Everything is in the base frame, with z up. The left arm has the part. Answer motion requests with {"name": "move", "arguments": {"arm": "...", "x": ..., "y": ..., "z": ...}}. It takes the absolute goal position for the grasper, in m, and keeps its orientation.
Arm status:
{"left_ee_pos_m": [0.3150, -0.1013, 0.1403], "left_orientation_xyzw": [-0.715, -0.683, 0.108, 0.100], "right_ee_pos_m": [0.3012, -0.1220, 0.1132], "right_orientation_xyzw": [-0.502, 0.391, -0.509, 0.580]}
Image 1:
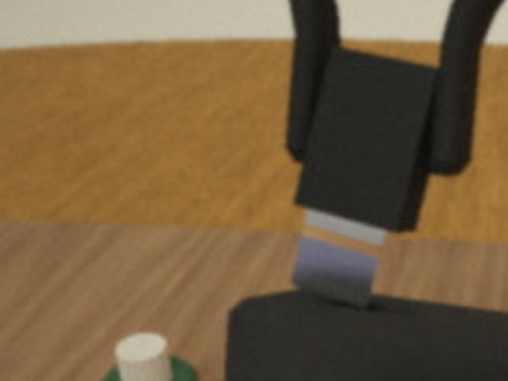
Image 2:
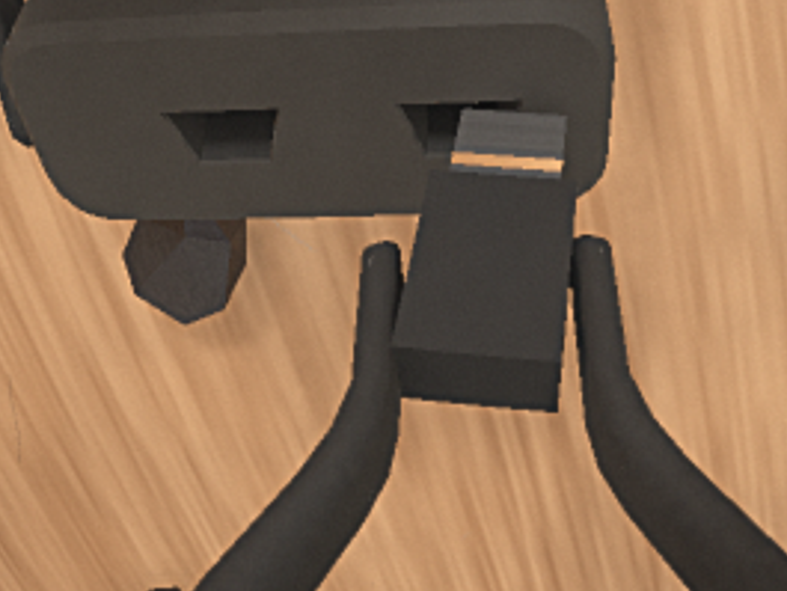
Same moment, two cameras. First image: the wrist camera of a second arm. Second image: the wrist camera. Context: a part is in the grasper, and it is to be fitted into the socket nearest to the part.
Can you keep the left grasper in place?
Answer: {"name": "move", "arguments": {"arm": "left", "x": 0.3150, "y": -0.1013, "z": 0.1403}}
